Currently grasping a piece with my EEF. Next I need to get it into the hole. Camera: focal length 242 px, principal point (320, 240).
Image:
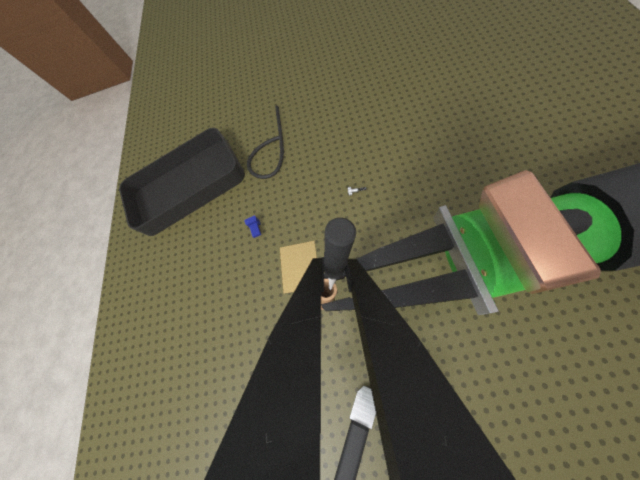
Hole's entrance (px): (326, 289)
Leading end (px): (330, 288)
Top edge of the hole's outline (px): (325, 281)
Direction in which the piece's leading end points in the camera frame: [0.01, 0.37, 0.93]
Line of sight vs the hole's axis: 10°
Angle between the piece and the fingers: 42°
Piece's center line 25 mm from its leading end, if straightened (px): (332, 281)
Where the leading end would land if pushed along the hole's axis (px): (330, 289)

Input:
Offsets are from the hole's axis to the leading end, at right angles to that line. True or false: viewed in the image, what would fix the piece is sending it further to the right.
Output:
False

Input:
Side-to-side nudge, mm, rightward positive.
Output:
-3.3 mm

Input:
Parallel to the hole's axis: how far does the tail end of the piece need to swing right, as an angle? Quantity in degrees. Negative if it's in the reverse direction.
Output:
0

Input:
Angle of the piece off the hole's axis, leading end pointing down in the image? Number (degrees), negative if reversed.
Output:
0
